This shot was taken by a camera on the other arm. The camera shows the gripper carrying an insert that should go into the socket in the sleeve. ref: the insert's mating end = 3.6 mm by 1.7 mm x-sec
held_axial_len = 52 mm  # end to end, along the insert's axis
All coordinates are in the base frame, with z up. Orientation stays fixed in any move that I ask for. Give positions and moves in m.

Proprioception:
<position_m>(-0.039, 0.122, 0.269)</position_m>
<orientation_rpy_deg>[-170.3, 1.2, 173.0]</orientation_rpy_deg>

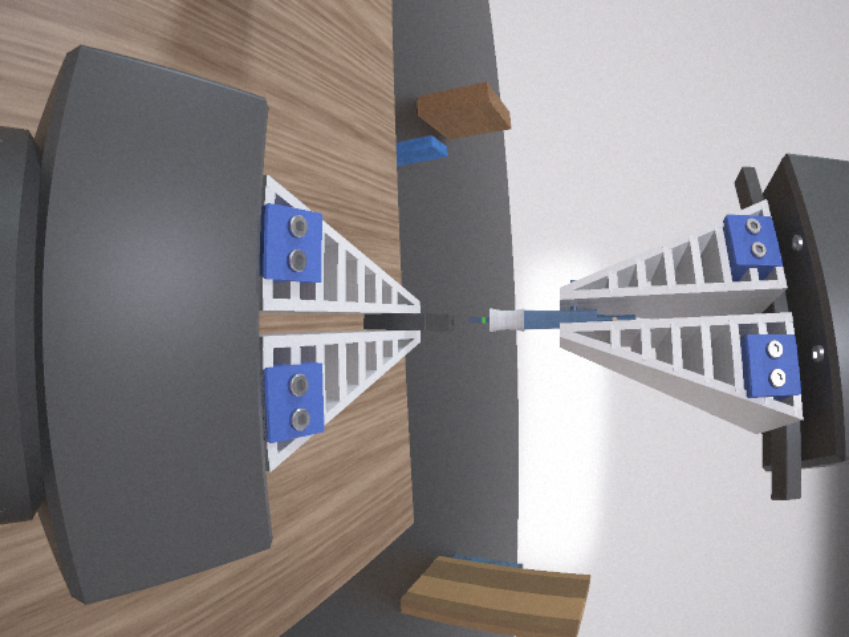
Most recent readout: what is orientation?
[-170.3, 1.2, 173.0]
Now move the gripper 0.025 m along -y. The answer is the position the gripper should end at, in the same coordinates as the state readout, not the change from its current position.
(-0.039, 0.097, 0.269)
